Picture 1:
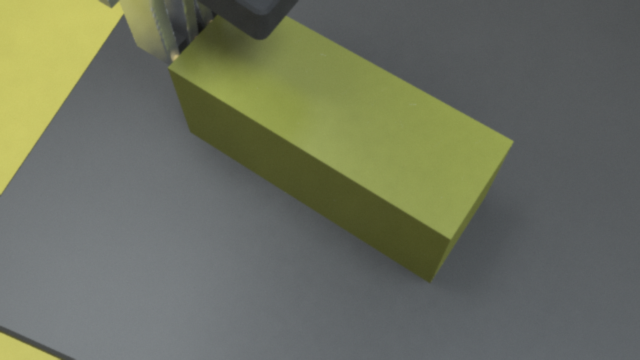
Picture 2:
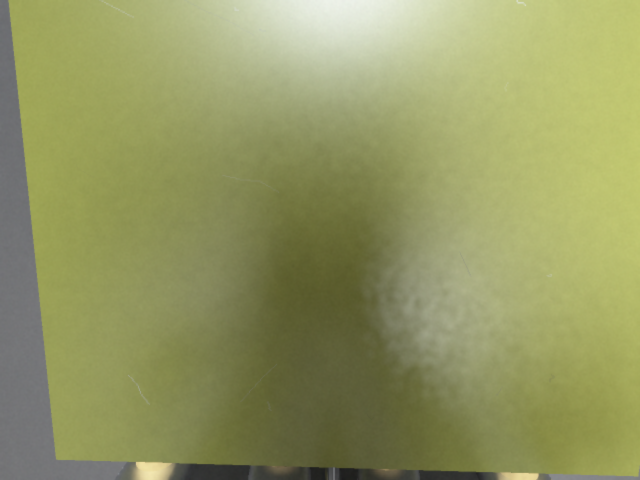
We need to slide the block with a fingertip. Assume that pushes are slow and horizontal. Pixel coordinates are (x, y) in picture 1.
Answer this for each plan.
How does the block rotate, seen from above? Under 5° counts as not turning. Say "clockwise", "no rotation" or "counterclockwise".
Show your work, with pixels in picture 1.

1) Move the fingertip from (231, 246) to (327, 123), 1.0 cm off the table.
Center of mass: (334, 136)
Looking along the push, its line passes 1.5 cm left of the center of mass.
Pushing on the left turns it clockwise.
Answer: clockwise
